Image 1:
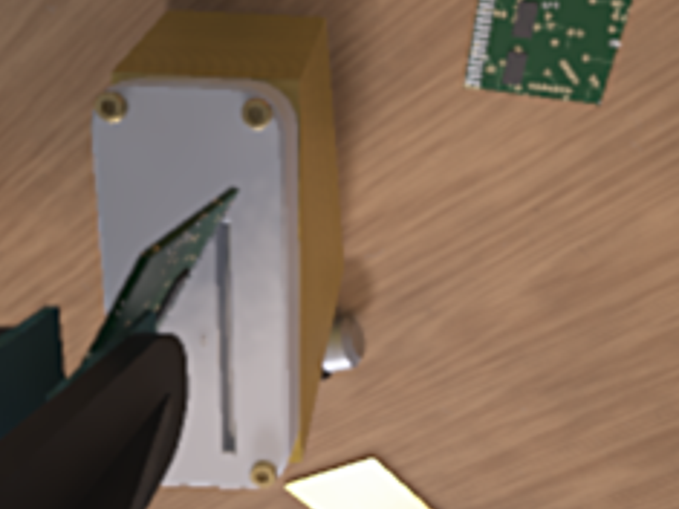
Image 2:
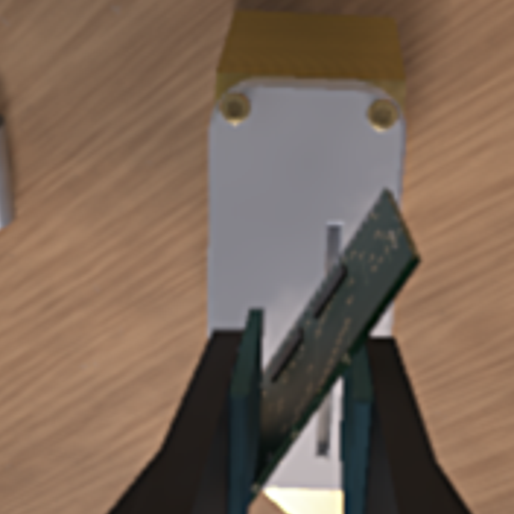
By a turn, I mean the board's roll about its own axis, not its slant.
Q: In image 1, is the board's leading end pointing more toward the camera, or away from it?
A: Away
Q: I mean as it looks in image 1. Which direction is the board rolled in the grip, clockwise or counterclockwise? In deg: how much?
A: Clockwise, 29°
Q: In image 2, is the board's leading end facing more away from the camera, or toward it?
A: Away
